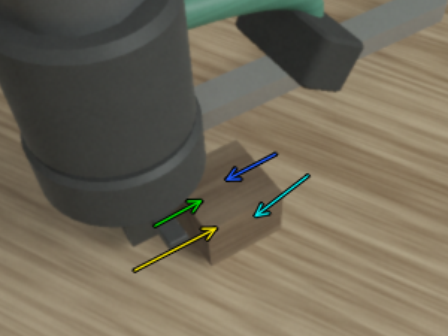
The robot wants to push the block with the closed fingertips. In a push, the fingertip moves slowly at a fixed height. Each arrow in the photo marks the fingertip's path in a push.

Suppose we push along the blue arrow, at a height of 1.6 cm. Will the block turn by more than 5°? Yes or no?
Yes

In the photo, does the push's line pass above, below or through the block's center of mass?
Above it

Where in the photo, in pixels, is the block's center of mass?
(224, 202)

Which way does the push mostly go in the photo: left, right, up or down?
left
